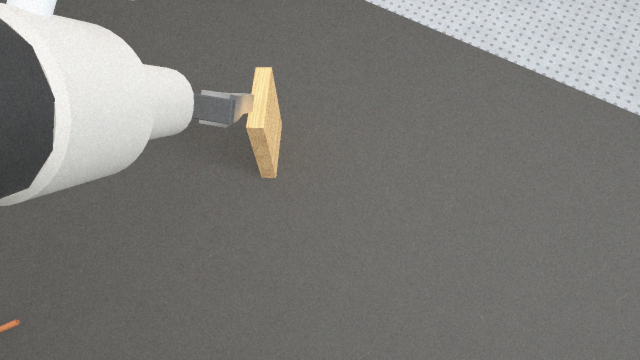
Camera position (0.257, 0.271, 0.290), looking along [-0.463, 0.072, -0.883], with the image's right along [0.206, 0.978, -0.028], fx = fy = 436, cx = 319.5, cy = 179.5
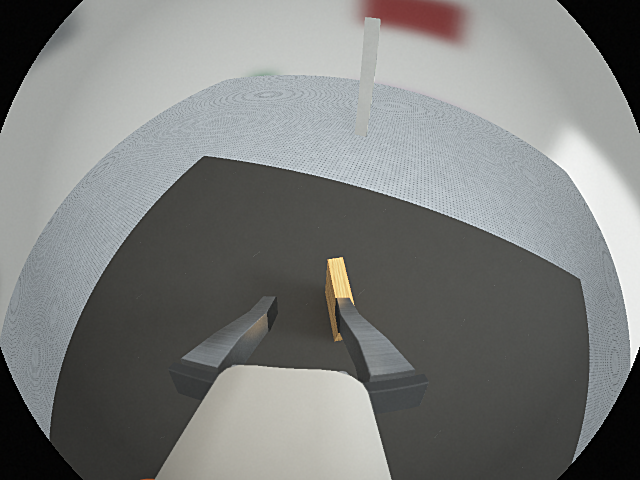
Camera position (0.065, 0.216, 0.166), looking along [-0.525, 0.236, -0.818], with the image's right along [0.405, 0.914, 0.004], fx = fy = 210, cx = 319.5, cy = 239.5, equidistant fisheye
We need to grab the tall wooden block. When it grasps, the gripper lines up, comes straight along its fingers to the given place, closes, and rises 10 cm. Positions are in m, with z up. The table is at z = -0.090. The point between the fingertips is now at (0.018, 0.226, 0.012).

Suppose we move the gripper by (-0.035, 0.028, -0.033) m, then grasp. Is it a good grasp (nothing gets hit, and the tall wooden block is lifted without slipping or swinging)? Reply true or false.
false

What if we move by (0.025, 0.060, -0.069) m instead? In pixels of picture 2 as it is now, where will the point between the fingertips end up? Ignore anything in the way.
(370, 322)

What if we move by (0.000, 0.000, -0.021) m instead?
(307, 313)

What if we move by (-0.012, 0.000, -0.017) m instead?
(301, 299)

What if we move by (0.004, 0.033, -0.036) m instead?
(342, 307)
